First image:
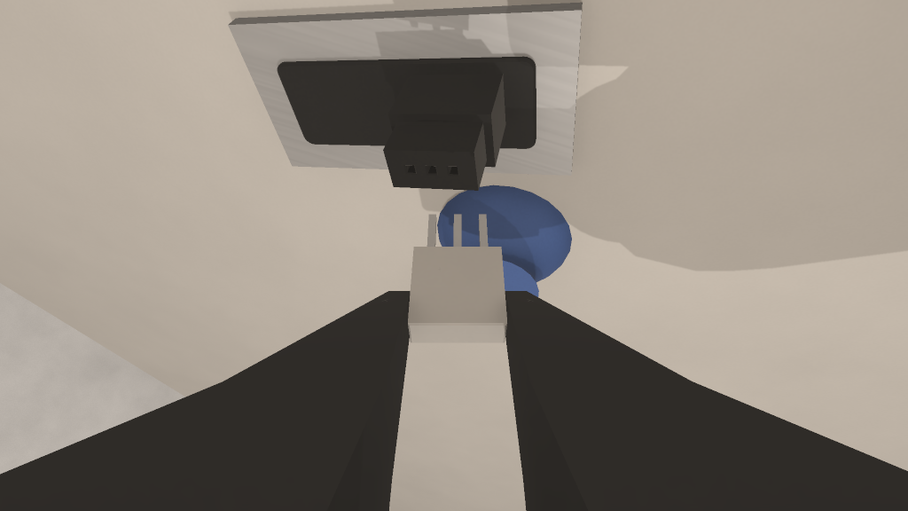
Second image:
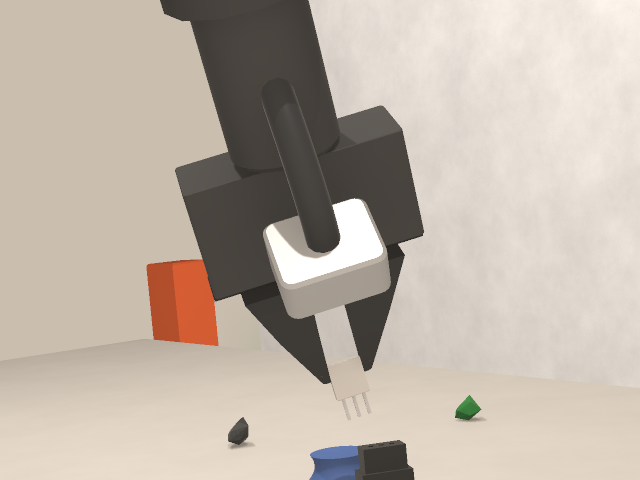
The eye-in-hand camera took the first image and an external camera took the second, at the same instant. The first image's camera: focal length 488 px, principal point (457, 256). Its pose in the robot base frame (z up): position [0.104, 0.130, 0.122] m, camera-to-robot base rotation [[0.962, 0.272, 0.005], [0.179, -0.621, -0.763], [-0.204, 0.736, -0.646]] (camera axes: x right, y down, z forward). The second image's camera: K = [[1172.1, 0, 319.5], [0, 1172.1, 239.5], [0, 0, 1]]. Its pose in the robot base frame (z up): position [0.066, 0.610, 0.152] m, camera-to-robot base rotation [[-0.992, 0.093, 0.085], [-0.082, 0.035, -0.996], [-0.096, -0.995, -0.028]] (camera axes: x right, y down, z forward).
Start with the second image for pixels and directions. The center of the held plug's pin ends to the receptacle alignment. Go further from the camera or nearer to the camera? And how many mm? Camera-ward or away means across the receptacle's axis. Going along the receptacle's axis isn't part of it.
Further, 2 mm
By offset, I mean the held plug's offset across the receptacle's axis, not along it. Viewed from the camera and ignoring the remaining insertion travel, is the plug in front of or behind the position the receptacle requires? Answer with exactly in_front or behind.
in_front
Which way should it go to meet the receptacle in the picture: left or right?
Right
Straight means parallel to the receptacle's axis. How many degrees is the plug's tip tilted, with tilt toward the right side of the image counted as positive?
12°
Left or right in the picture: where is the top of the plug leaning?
Left
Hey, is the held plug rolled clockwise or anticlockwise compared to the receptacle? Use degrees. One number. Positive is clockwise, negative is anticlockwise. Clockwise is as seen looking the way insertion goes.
7
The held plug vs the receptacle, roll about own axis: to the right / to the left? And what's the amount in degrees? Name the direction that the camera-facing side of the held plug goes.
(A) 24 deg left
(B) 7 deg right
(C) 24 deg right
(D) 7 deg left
D
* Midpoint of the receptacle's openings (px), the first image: (431, 170)
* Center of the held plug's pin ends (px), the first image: (457, 216)
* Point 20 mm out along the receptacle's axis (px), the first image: (407, 232)
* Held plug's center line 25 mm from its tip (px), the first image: (457, 320)
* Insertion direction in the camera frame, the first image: [0.20, -0.74, 0.65]
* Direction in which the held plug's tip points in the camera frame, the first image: [0.00, -0.76, 0.65]
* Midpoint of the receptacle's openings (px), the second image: (381, 444)
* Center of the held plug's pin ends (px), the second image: (359, 416)
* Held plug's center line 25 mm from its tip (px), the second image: (344, 366)
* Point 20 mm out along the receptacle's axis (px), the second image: (377, 403)
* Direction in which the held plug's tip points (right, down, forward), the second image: [0.30, 0.95, 0.04]
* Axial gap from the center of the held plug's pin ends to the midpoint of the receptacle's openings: 15 mm
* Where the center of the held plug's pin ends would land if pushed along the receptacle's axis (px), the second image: (362, 447)
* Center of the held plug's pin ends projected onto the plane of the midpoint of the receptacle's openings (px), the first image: (471, 171)
